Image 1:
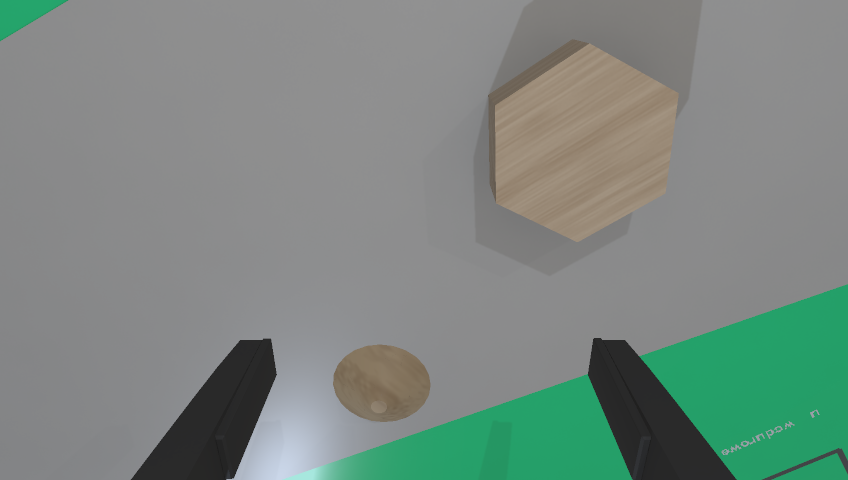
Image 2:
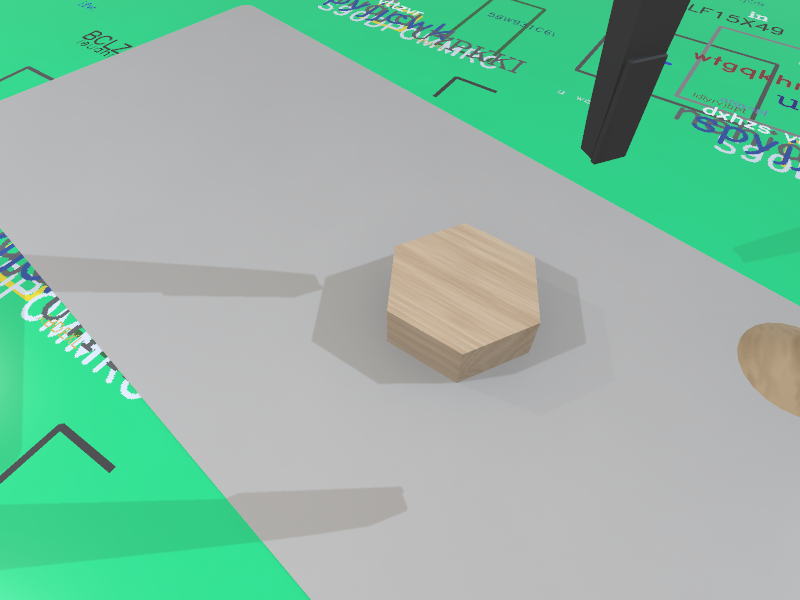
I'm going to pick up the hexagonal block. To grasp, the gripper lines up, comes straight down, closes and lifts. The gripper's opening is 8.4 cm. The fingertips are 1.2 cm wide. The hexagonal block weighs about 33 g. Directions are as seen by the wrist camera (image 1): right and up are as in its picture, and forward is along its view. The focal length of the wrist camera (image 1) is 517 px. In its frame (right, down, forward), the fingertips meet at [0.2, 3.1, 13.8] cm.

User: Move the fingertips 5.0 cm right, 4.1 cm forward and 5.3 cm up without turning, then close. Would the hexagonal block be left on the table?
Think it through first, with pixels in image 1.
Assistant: Open fingertips: [452, 176] and [696, 174]
Their height above the table: 1.1 cm
Way in: clear.
The fingers overlap it by 1.0 cm from their tips.
Width at the pads: 5.6 cm
Once gripped, the pads press on it head-on.
Weight: about 33 g
Center of mass: [574, 143], 1.1 cm horizontally from the middle of where it's gripped
The pads can hold that.
Answer: No.
